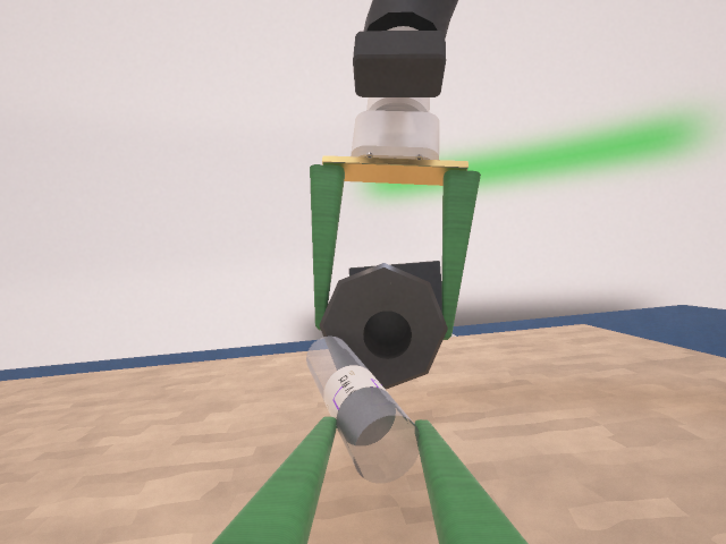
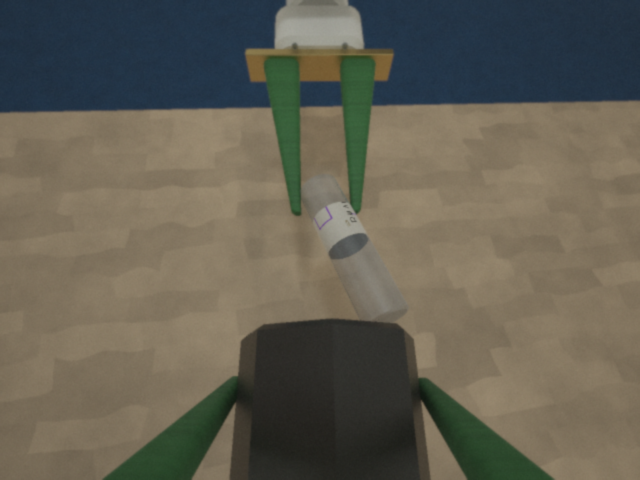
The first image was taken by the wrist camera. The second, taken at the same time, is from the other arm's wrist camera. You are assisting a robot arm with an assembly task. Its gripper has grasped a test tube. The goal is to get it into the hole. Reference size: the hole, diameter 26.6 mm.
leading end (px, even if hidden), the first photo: [328, 356]
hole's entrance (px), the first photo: [387, 334]
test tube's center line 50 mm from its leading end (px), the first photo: [355, 399]
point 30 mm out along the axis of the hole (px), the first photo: [387, 346]
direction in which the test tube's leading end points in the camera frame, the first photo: [-0.31, -0.14, 0.94]
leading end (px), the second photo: [387, 320]
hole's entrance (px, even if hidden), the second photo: [321, 335]
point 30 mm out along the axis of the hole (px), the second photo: [320, 269]
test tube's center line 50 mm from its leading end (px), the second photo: [343, 236]
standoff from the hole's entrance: 8.5 mm
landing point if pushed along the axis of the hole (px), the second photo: [389, 338]
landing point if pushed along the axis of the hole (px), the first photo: [330, 353]
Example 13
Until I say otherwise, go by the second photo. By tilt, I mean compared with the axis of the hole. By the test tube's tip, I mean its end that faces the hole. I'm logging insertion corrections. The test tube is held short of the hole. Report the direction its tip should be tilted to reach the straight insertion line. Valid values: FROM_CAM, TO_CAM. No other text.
FROM_CAM
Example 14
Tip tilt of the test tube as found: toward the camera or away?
As found, the tip is tilted 5° toward the camera.
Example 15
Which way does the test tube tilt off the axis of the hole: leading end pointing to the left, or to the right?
right
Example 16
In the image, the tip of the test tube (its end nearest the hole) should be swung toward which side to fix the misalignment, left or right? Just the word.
left
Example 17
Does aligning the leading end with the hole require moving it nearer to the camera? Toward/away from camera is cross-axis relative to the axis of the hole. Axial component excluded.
yes
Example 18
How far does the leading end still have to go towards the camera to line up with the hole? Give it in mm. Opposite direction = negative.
14.9
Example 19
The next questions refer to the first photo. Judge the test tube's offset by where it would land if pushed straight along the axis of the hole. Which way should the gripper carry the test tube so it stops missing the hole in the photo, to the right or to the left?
It should carry it to the right.
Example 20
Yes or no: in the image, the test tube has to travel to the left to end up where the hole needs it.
No
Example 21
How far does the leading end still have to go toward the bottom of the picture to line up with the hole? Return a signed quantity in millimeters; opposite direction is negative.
-10.5
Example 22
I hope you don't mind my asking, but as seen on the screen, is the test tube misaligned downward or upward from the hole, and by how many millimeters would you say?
Downward, 10.5 mm
